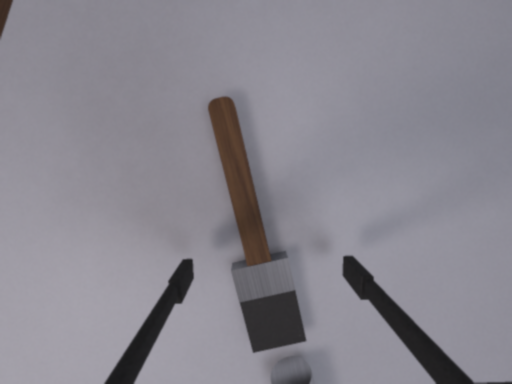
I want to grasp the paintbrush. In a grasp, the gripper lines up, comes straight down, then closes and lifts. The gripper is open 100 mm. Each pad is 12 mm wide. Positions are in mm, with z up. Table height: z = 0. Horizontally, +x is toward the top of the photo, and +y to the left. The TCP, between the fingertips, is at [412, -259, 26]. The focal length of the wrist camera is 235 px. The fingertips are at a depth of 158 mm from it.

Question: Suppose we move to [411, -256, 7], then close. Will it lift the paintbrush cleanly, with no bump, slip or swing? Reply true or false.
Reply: true

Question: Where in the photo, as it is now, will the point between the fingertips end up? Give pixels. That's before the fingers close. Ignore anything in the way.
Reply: [262, 256]
